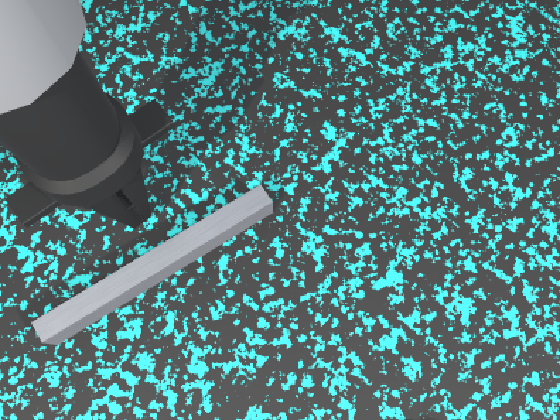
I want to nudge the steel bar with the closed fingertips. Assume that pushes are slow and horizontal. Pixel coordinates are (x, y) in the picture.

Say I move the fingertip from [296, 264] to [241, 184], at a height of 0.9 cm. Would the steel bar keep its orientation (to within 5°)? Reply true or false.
false
